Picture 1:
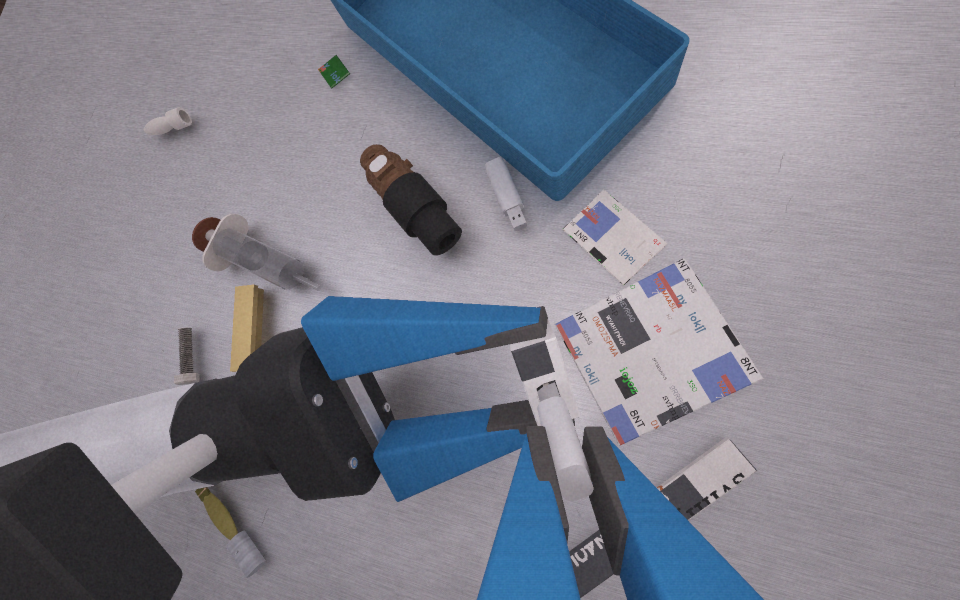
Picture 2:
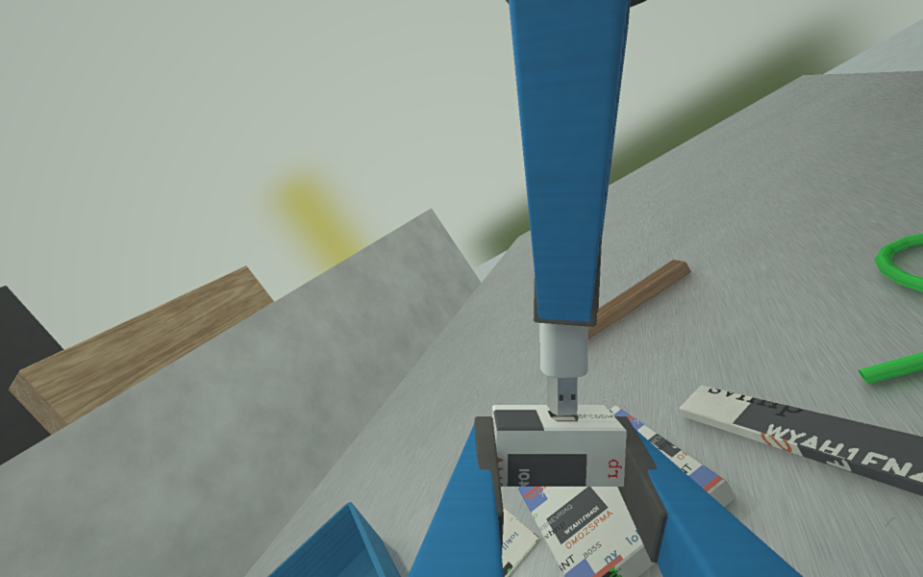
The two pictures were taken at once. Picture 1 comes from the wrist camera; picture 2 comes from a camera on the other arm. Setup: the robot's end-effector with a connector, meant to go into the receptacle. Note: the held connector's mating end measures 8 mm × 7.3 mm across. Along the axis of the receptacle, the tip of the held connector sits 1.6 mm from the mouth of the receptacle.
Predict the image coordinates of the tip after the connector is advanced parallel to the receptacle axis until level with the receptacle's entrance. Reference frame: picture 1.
(548, 391)
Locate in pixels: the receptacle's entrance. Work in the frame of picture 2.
(564, 416)
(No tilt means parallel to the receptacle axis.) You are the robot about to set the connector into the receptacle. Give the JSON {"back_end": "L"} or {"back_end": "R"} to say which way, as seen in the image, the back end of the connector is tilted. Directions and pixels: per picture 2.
{"back_end": "L"}
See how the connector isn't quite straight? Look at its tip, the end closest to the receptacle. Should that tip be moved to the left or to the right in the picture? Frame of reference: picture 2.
Left
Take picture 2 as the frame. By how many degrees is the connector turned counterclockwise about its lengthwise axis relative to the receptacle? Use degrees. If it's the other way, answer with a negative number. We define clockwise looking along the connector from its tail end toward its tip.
3
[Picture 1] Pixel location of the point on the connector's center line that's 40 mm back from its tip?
(570, 468)
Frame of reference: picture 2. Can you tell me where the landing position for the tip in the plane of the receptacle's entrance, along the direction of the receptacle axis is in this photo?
(563, 416)
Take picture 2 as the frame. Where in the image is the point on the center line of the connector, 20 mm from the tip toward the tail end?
(563, 345)
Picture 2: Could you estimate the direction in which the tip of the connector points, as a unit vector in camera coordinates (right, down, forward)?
[0.04, 0.99, 0.14]
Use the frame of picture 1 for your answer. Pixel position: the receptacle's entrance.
(548, 392)
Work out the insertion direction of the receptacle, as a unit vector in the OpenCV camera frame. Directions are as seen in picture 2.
[0.00, 0.99, 0.12]
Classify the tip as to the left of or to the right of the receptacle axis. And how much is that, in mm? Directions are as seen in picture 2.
Left, 0.2 mm
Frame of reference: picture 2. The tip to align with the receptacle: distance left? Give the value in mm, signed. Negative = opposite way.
-0.2
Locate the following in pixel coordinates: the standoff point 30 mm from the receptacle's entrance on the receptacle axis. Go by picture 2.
(567, 317)
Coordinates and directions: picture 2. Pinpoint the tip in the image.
(563, 410)
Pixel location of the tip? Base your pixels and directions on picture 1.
(548, 394)
